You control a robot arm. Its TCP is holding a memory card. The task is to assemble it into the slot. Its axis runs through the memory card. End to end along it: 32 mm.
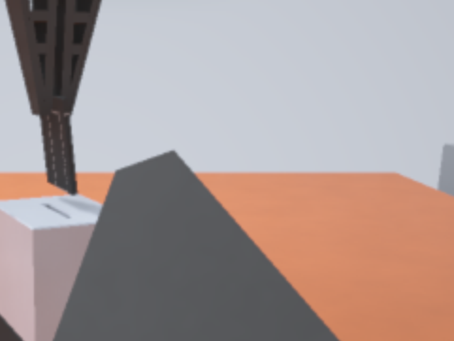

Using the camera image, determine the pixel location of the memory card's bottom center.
[62, 188]
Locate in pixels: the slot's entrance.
[58, 210]
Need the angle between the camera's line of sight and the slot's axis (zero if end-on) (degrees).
78 degrees
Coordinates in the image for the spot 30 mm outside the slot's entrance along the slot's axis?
[57, 118]
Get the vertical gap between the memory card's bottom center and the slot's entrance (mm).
5.0 mm
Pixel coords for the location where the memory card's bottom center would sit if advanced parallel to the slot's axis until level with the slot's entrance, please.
[62, 202]
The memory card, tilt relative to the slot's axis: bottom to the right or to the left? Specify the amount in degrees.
Right, 5 degrees
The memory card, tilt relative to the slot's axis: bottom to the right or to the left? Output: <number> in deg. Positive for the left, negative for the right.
-5
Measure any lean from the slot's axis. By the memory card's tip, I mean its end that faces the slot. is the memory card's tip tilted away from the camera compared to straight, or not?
yes
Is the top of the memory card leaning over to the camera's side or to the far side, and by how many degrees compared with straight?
To the camera's side, 4 degrees.
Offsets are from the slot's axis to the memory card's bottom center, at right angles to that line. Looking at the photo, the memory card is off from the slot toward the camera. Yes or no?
No
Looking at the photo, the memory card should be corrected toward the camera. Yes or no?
Yes
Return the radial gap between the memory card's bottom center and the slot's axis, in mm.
13.0 mm
